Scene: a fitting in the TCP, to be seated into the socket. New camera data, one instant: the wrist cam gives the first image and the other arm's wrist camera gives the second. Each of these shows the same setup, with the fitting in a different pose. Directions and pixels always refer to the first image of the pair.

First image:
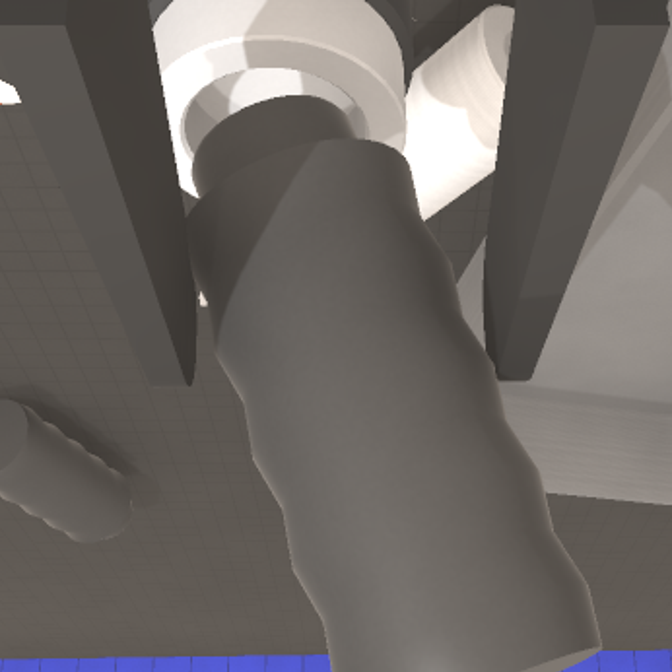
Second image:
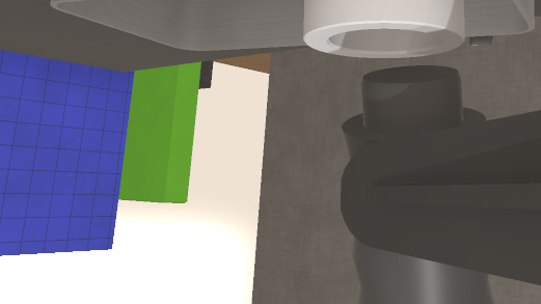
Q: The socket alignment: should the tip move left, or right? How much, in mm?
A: right, 0.7 mm

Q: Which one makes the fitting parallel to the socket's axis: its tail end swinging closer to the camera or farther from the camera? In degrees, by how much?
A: closer, 7.5°

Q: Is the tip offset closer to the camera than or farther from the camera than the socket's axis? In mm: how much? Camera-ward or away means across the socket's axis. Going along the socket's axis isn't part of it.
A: closer, 6.9 mm

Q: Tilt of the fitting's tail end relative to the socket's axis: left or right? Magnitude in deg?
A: right, 19.2°

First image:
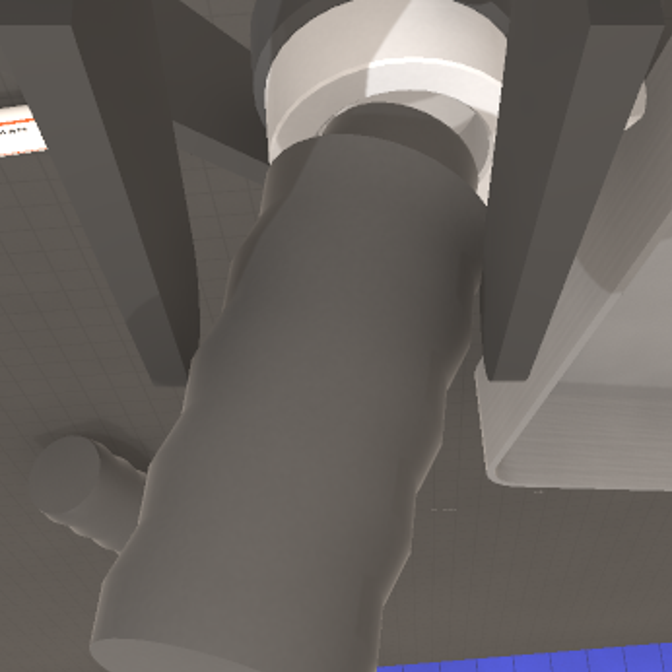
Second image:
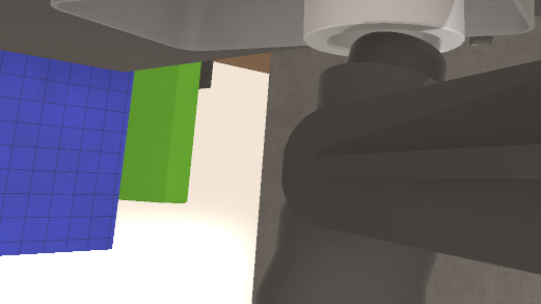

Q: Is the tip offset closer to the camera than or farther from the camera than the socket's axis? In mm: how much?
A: closer, 4.2 mm

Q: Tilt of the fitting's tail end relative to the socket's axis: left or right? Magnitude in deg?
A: left, 20.8°

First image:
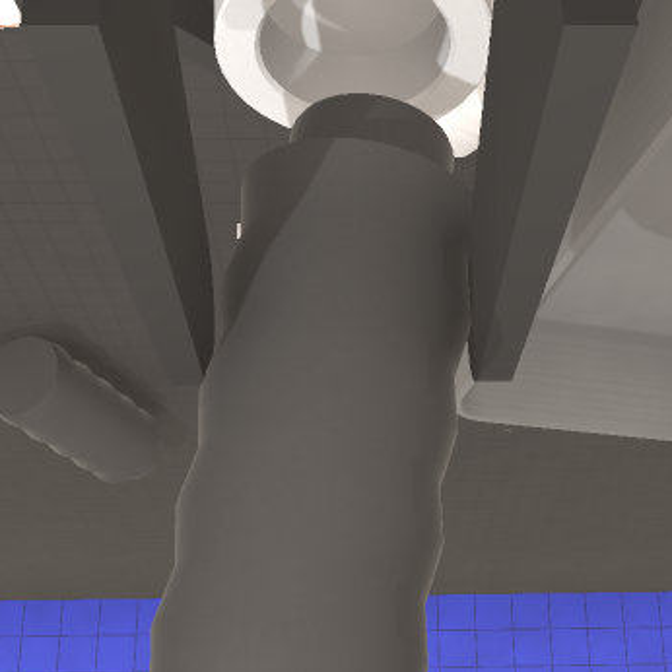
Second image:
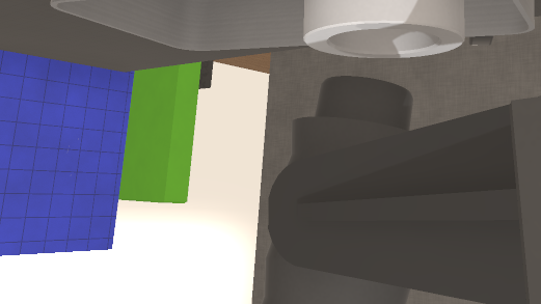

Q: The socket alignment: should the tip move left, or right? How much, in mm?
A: left, 1.8 mm

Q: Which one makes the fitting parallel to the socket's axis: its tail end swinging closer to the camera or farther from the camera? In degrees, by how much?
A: closer, 2.8°

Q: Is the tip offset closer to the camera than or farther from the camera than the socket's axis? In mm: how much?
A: farther, 6.1 mm

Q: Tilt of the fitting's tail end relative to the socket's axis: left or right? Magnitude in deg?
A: left, 9.7°

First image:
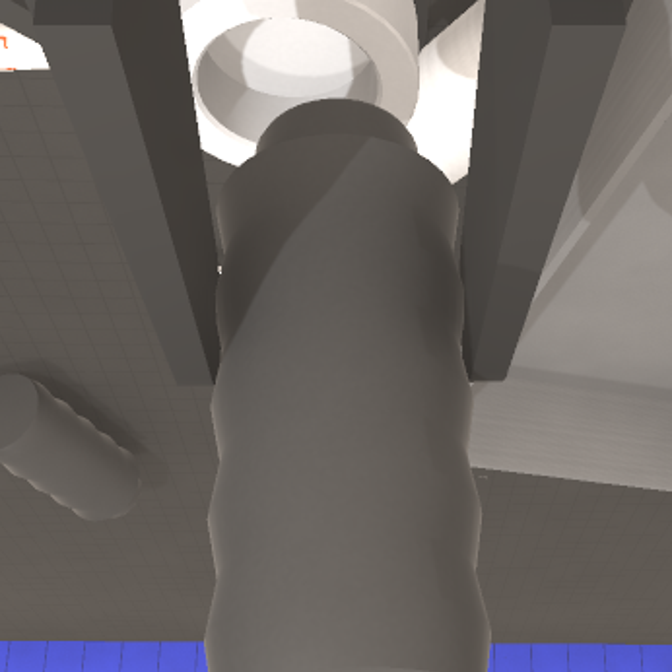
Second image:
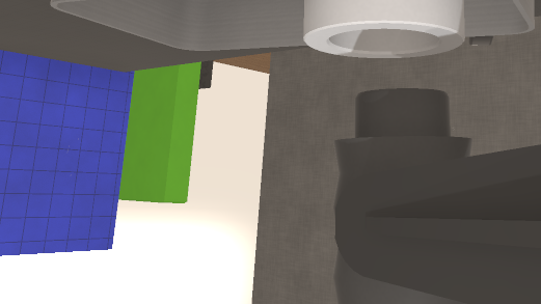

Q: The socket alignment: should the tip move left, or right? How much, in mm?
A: left, 6.6 mm

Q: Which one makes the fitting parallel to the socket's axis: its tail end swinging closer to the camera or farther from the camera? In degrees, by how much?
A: farther, 0.1°

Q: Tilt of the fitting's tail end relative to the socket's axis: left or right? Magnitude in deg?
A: right, 1.1°
